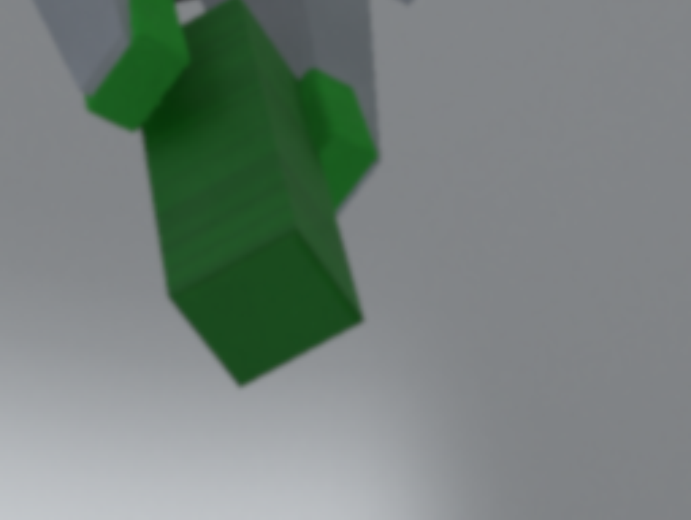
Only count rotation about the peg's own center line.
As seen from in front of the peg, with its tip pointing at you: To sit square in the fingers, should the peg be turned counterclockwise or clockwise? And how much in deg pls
Counterclockwise, 26°
